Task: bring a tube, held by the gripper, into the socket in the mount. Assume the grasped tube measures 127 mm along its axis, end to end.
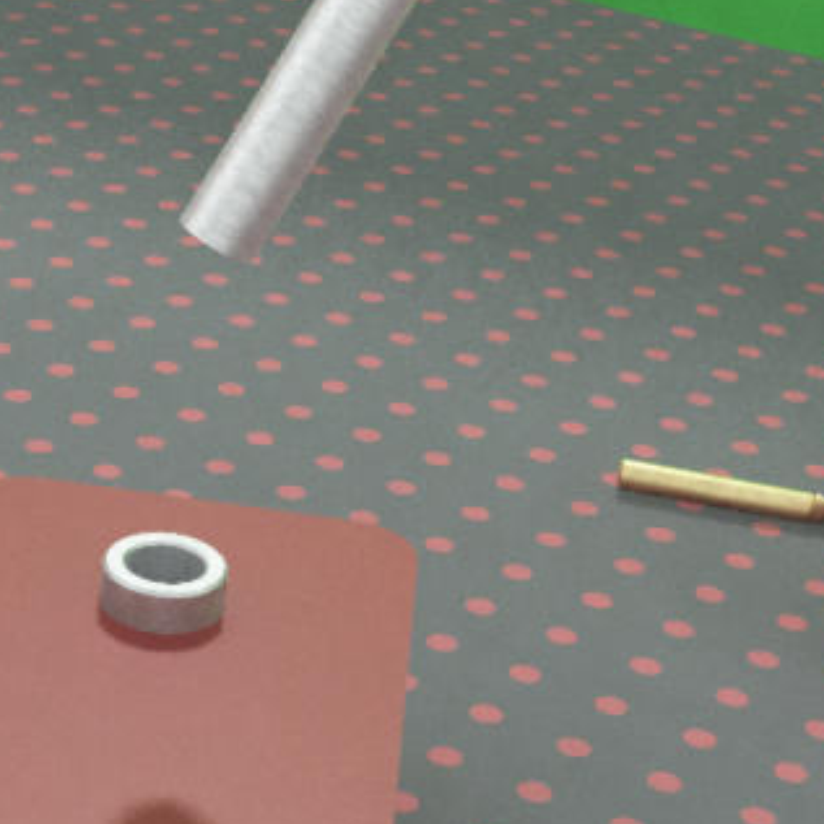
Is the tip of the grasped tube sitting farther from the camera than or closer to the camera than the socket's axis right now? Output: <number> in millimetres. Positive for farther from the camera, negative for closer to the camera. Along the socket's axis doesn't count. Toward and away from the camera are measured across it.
-3.4

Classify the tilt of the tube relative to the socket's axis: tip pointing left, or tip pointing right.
left

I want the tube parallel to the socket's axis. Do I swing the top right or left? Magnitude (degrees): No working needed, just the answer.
left, 26 degrees

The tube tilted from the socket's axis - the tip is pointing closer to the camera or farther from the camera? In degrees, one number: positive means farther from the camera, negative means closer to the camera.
-13

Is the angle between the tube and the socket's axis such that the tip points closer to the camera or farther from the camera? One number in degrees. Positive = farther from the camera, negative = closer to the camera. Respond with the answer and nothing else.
-13

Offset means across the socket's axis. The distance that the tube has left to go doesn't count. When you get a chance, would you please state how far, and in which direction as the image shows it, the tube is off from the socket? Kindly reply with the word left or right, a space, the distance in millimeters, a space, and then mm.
right 1.8 mm

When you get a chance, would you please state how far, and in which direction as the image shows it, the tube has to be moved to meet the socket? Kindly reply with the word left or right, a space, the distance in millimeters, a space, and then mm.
left 1.8 mm
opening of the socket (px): (165, 562)
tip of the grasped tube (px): (215, 242)
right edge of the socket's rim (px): (206, 566)
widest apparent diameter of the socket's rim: 81 px
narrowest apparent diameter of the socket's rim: 40 px
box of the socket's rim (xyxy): [125, 542, 206, 582]
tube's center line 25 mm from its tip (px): (356, 14)
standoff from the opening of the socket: 36.7 mm
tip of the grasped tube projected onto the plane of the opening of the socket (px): (181, 580)
